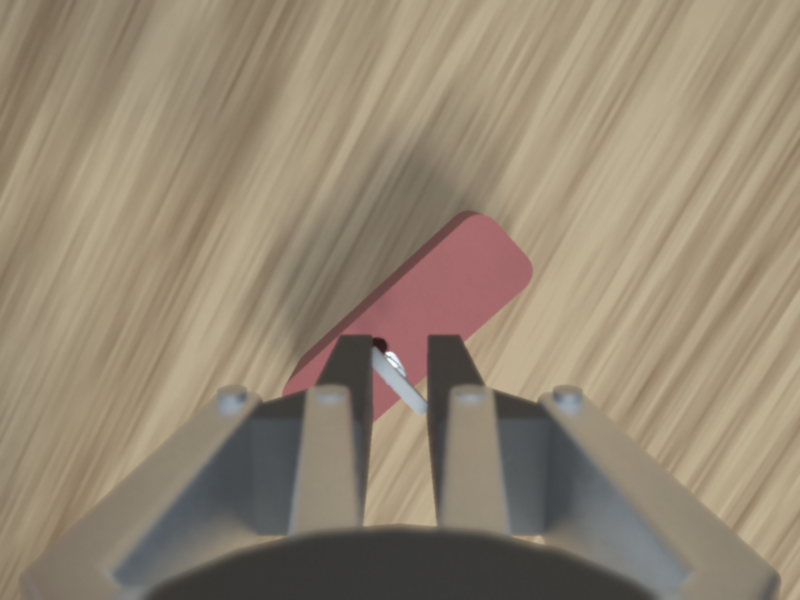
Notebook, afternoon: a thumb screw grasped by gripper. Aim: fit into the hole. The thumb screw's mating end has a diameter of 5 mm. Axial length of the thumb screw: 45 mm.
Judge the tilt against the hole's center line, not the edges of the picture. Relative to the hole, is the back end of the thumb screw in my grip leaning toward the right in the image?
Yes
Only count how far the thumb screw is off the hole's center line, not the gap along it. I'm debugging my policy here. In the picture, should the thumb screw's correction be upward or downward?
Upward
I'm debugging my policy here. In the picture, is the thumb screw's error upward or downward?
Downward
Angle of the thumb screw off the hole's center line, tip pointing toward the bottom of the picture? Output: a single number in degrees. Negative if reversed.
8
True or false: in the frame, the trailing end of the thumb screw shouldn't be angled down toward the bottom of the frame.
False
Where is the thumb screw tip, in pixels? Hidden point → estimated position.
x=388, y=361
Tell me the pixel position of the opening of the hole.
x=377, y=346
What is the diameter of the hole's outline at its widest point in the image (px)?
19 px
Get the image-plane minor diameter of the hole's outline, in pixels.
19 px
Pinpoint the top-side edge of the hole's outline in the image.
x=377, y=337
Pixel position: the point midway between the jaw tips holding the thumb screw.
x=399, y=378
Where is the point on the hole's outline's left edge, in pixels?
x=367, y=346
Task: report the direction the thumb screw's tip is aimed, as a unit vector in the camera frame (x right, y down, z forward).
[-0.06, -0.03, 1.00]
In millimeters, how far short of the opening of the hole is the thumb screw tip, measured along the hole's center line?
Unclear from nearly end-on: roughly 3 to 25 mm. A look from the side would settle it.
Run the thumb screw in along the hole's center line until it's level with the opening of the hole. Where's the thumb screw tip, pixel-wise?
x=389, y=352
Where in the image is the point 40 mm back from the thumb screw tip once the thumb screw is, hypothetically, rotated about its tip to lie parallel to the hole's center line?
x=386, y=406
